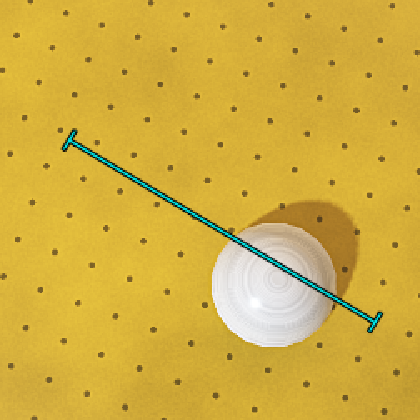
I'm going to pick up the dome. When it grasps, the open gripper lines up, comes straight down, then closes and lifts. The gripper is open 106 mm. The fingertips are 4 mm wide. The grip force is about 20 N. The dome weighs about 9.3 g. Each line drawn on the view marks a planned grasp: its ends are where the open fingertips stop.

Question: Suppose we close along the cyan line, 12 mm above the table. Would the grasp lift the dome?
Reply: No.
